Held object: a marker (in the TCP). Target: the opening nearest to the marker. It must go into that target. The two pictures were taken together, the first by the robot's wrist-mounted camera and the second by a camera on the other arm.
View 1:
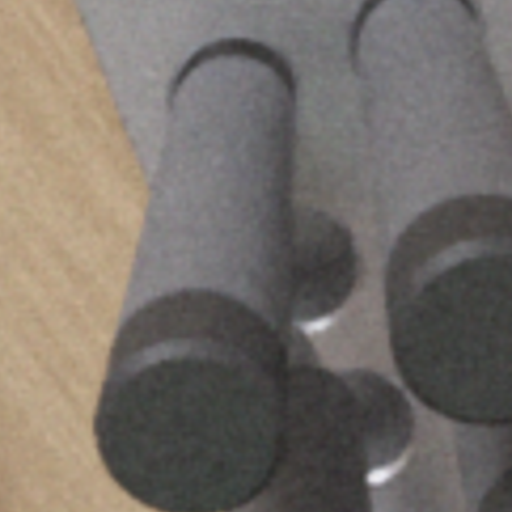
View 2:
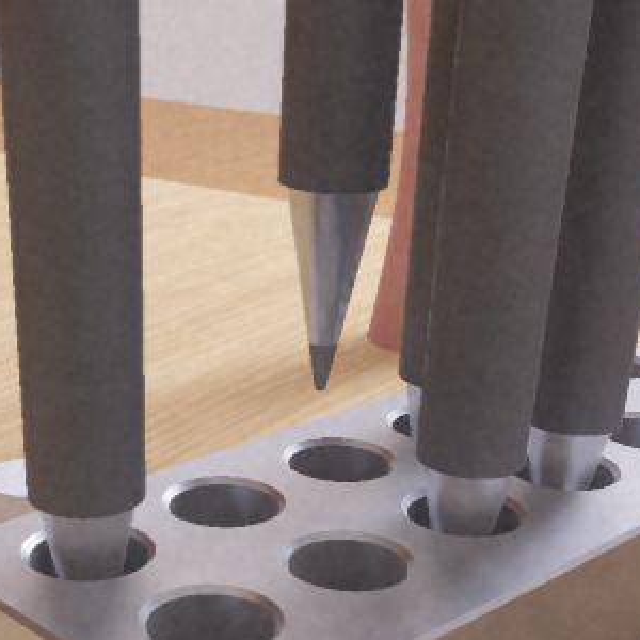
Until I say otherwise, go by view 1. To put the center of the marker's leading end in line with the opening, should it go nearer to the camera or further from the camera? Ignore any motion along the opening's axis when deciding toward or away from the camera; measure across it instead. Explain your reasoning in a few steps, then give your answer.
View 1: leading end at (296, 330), opening at (298, 270)
View 2: leading end at (320, 389), opening at (339, 459)
Let g be the gap along the axis, d the offset away from view 1's camera, and s the offset to the right in view 1
s ≈ -0.1 mm
In view 1 it looks 7.7 mm out along the axis: 0.33 g + 0.94 d = 7.7
In view 2 it looks 10.0 mm out along the axis: 0.92 g - 0.18 d - 0.33 s = 10.0
Solving: g = 11.6 mm, d = 4.1 mm
=> nearer
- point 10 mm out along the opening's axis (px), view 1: (298, 296)
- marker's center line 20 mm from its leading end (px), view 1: (297, 392)
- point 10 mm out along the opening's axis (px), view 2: (344, 396)
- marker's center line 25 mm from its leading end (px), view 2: (331, 216)
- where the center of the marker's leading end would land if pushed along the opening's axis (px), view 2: (315, 462)
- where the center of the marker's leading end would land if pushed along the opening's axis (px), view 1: (297, 298)
